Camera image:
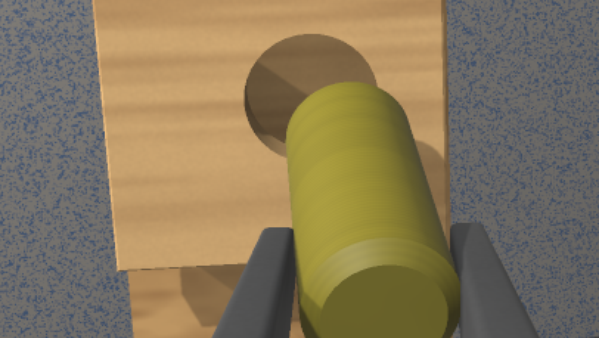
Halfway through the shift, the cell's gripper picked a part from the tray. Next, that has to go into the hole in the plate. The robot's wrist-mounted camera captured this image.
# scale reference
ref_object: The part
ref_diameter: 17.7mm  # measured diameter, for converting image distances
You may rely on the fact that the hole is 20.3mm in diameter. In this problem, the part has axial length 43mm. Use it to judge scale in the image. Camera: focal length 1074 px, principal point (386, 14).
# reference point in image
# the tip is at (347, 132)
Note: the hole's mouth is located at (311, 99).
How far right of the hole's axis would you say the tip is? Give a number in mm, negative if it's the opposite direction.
5.2

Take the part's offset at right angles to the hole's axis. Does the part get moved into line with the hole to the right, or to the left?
left

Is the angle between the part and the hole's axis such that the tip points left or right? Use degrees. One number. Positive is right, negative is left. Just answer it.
-4

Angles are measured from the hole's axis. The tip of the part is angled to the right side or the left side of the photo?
It is angled to the left side.

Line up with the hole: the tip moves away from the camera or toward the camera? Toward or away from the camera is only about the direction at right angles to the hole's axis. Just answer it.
toward

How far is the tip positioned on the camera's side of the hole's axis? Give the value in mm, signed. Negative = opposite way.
-2.4

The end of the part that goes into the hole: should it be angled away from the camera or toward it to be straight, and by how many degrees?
Away from the camera, 8°

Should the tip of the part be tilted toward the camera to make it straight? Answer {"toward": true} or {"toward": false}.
{"toward": false}

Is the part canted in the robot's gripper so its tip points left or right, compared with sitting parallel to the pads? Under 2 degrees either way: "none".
left

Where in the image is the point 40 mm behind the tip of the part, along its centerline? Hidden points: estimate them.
(380, 300)

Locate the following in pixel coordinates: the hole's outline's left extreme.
(243, 100)

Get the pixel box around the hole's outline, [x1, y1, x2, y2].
[244, 33, 378, 162]

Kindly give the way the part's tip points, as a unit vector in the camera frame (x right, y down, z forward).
[-0.12, -0.36, 0.93]

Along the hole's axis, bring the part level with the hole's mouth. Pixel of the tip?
(346, 113)
